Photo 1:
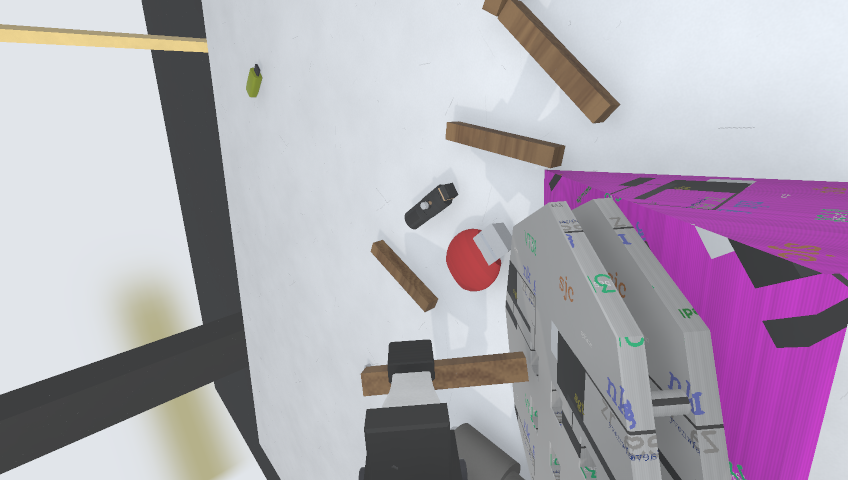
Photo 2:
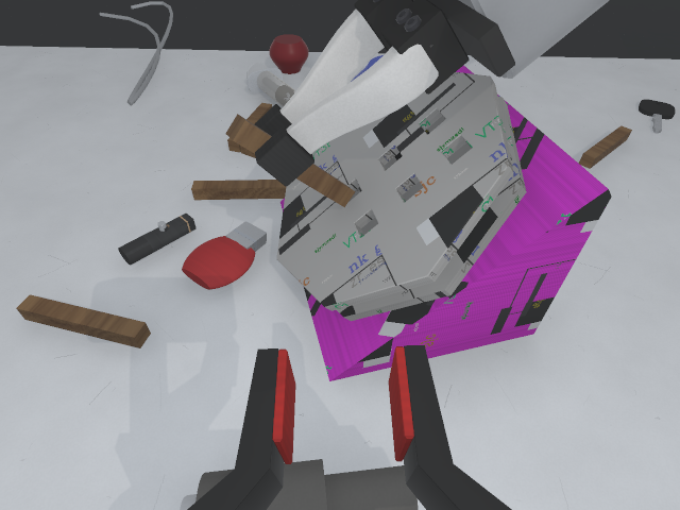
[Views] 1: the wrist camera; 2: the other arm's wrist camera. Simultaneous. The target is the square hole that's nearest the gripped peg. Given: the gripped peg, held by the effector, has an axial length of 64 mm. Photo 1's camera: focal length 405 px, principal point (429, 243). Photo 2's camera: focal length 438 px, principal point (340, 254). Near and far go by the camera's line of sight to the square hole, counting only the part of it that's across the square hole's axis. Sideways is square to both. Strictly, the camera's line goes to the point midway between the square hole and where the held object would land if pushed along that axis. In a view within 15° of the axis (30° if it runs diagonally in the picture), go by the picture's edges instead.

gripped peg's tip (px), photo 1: (525, 365)
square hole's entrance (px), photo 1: (534, 361)
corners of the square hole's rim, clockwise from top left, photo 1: (530, 342), (538, 357), (538, 381), (530, 365)
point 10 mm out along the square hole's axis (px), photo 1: (508, 363)
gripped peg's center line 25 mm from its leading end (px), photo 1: (461, 372)
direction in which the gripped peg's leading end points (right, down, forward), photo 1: [0.99, -0.12, -0.09]
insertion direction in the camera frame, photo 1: [1.00, -0.08, 0.01]
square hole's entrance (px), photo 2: (350, 191)
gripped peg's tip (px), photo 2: (345, 195)
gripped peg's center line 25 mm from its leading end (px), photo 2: (307, 172)
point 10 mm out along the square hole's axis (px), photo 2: (337, 180)
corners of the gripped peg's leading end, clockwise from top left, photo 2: (345, 184), (355, 191), (344, 207), (335, 199)
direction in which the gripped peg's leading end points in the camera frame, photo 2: [0.66, 0.32, 0.68]
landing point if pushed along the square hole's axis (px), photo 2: (348, 198)
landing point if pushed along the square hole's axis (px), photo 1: (532, 365)

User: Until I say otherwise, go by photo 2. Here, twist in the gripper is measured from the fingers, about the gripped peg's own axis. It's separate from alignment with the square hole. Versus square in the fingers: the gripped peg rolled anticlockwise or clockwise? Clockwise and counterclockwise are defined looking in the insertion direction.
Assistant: anticlockwise

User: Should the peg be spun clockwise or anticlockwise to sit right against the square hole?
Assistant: clockwise

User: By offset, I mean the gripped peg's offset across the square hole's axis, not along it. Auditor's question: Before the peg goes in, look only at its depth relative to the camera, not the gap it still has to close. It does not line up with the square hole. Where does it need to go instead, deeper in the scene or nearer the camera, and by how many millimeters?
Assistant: Deeper in the scene, 3 mm

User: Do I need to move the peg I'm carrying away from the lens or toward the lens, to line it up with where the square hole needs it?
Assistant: I need to move it away from the lens.

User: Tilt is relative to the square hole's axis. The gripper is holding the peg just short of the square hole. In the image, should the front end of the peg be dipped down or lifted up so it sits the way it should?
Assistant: down

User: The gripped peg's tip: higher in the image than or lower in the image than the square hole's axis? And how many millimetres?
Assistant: lower, 3 mm

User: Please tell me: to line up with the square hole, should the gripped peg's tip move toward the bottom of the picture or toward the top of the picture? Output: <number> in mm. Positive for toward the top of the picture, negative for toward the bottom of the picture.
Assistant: 3

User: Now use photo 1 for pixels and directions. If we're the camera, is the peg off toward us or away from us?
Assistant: away from us

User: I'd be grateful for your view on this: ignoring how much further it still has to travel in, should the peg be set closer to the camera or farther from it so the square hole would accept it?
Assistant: closer

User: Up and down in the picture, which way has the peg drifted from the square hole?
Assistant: Down
